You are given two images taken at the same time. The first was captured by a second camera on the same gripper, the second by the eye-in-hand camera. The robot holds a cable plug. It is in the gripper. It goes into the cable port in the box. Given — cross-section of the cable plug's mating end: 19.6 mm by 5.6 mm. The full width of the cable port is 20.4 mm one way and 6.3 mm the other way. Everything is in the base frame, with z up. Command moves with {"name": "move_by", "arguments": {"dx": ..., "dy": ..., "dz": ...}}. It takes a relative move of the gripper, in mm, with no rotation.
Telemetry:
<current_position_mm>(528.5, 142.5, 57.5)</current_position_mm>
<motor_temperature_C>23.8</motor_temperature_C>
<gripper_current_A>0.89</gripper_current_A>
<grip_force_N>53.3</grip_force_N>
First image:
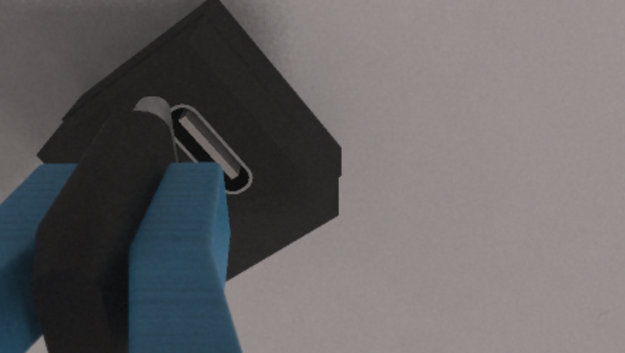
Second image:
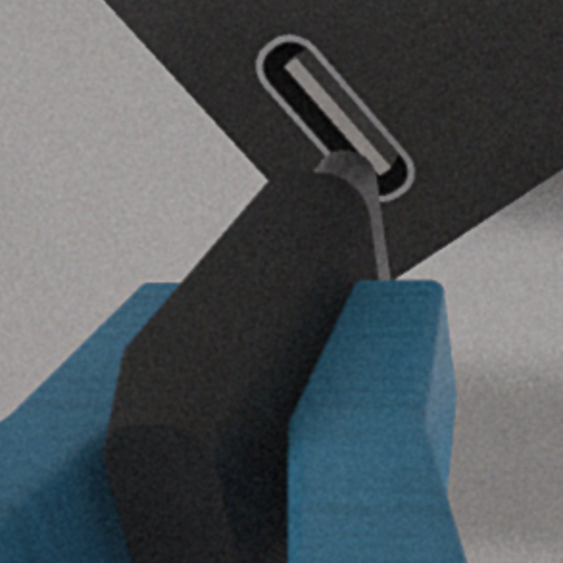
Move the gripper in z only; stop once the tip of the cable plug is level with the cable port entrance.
{"name": "move_by", "arguments": {"dx": 0.0, "dy": 0.0, "dz": -12.7}}
